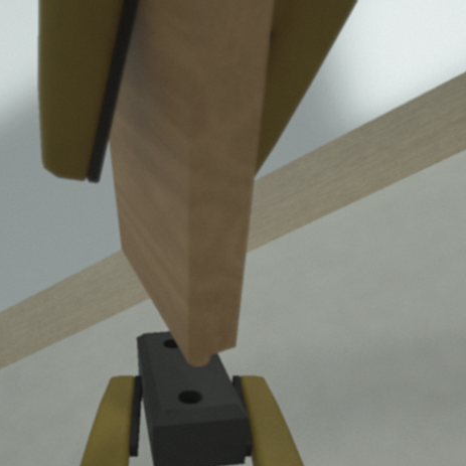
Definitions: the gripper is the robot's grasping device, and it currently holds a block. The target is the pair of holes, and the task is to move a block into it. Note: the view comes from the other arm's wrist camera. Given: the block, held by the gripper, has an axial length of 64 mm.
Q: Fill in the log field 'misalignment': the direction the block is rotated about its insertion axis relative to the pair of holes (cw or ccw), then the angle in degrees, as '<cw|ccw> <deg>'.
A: ccw 14
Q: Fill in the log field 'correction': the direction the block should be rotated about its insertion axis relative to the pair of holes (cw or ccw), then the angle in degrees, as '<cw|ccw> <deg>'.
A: cw 14
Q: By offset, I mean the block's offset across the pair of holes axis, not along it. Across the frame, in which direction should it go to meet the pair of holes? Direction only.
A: right
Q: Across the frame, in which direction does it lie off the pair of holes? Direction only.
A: left
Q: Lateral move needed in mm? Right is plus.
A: 1.7 mm
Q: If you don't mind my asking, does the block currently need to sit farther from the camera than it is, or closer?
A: farther
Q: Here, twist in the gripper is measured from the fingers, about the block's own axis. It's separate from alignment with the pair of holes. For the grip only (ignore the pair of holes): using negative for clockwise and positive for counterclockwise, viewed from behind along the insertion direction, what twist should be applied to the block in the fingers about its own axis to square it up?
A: -3°
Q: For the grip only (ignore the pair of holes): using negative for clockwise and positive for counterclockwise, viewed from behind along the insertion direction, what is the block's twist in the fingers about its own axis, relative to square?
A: 3°
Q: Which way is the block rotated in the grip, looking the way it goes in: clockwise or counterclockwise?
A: counterclockwise
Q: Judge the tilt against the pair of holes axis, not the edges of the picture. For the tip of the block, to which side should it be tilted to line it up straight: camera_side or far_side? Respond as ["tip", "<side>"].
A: ["tip", "camera_side"]
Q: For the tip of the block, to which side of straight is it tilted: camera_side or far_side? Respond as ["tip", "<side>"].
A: ["tip", "far_side"]
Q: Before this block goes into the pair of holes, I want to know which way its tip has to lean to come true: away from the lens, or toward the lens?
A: Toward the lens
